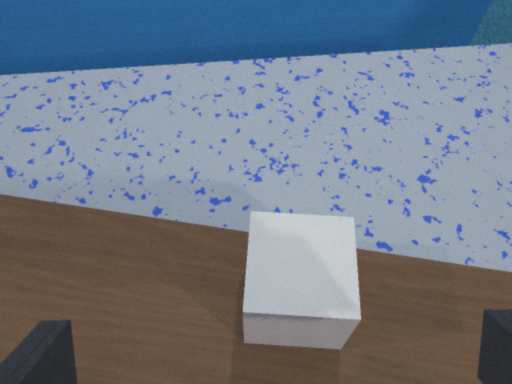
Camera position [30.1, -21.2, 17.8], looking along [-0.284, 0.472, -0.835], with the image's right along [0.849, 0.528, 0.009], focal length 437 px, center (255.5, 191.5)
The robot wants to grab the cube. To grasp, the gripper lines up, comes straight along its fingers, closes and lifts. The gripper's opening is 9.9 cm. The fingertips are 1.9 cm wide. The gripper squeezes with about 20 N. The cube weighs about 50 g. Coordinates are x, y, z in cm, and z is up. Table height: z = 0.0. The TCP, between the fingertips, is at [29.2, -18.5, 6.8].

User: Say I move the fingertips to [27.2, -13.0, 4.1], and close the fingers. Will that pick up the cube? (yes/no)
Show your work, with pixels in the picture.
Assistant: Open fingertips: [169, 209] and [437, 204]
Their height above the table: 4.1 cm
Way in: clear.
The fingers overlap it by 0.6 cm from their tips.
Width at the pads: 3.8 cm
Once gripped, the pads press on it about 5° from head-on.
Weight: about 50 g
Center of mass: [297, 282]
The pads can hold that.
Answer: yes
